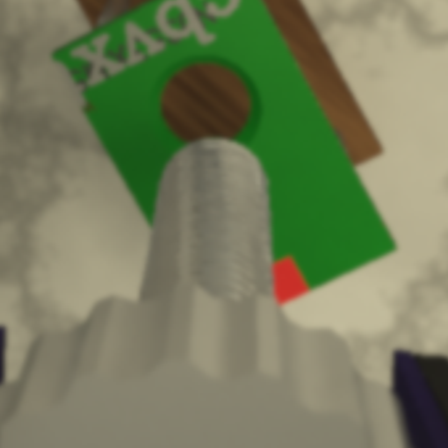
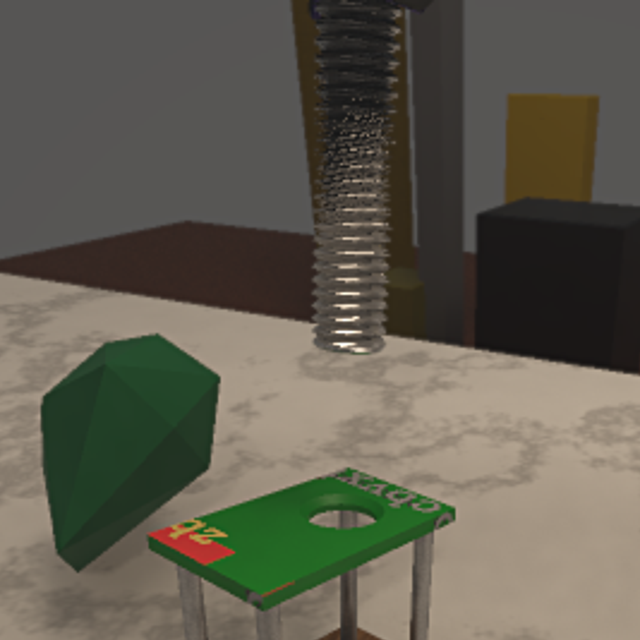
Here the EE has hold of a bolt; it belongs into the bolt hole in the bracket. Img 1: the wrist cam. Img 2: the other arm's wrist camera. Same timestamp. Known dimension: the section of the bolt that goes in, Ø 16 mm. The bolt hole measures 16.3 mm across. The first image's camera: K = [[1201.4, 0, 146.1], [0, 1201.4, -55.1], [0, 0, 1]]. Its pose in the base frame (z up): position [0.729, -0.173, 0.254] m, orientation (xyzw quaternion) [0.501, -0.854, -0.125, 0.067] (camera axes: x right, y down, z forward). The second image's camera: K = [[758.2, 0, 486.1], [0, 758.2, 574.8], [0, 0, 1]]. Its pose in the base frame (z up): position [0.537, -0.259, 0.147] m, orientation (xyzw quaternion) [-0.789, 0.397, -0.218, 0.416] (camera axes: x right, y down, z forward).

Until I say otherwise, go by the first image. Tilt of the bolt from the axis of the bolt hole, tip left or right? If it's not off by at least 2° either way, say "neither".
neither
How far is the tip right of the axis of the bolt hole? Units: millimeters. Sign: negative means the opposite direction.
2.2
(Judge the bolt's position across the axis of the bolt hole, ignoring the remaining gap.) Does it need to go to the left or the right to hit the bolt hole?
left
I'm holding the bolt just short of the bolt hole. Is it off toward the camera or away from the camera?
It's off toward the camera.
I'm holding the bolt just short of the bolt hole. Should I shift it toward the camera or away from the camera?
I should shift it away from the camera.
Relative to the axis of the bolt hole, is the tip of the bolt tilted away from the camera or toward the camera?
Away
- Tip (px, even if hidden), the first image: (214,188)
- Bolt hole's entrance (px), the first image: (204,109)
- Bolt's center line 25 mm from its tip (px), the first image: (210,256)
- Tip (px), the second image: (348,346)
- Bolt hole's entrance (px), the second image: (342,510)
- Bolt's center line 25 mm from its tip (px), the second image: (352,220)
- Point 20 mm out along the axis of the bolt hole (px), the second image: (341,430)
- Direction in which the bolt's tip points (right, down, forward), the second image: [-0.11, 0.88, 0.45]
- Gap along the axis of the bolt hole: 39.5 mm
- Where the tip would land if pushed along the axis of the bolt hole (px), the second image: (349,513)
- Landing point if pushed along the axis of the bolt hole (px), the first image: (217,104)
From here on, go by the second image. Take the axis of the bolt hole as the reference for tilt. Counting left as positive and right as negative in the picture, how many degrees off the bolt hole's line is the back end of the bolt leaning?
-2°
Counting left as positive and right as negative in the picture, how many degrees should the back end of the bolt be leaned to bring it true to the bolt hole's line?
2°
